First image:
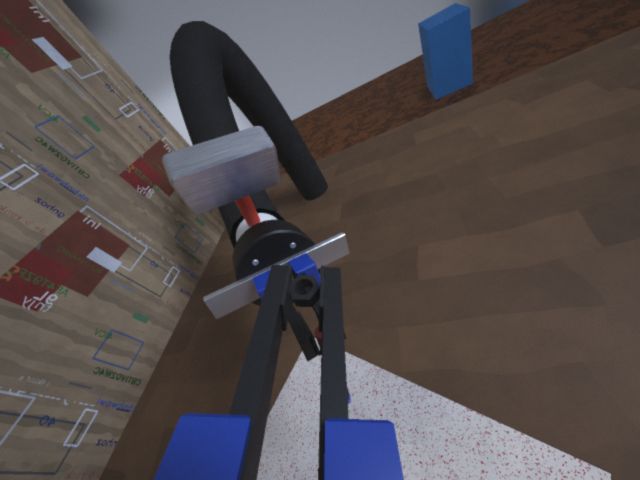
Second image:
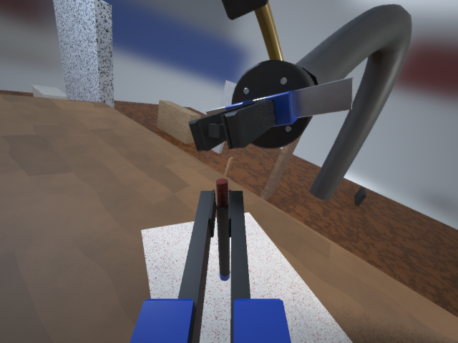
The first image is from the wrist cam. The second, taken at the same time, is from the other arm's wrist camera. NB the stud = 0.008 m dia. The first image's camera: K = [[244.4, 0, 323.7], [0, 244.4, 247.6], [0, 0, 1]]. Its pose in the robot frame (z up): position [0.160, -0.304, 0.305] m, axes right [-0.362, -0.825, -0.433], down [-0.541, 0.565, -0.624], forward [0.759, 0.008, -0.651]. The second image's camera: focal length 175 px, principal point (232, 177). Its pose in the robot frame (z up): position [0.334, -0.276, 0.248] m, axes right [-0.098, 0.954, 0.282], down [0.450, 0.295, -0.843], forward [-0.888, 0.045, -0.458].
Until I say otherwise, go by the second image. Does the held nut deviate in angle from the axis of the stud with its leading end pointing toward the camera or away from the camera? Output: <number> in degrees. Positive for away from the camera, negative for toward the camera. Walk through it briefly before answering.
If it were straight, the held nut would be seen about 76° from end-on
It's seen about 84° from end-on
Its back end leans 84 - 76 = 8° away from the camera, so its leading end points toward the camera
Final answer: -8
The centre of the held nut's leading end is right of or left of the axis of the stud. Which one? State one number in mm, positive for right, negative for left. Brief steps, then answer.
Leading end at (221, 137), stud at (221, 180)
Gap along the axis ≈ 29.0 mm
Pushed straight on, it lands at (222, 182)
Its miss has a component of 0.6 px right
Scale that way ≈ 1.56 px/mm
Offset = 0.6 / 1.56 = 0.4 mm
Final answer: 0.4
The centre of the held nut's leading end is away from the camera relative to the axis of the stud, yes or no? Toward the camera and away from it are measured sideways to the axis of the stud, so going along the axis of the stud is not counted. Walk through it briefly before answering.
The second image: leading end at (221, 137), stud at (221, 180)
The first image: leading end at (306, 294), stud at (321, 331)
Let g be the gap along the axis, d the offset away from the second image's camera, and s the offset to the right in the second image
s ≈ 0.4 mm
In the second image it looks 24.7 mm out along the axis: 0.88 g + 0.47 d = 24.7
In the first image it looks 17.5 mm out along the axis: 0.55 g - 0.81 d - 0.19 s = 17.5
Solving: g = 29.1 mm, d = -1.9 mm
Final answer: no
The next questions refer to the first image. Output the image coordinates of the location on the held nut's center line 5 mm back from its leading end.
(304, 288)
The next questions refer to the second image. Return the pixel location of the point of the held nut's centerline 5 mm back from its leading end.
(221, 127)
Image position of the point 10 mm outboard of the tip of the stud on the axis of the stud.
(221, 166)
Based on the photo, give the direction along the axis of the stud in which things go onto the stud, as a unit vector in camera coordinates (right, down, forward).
[0.00, 0.89, 0.45]
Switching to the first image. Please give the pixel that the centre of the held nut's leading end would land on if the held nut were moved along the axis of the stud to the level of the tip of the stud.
(319, 329)
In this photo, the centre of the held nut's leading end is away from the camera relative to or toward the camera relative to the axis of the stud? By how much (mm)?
away, 1.9 mm
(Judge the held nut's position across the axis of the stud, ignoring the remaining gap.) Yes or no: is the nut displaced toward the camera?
No
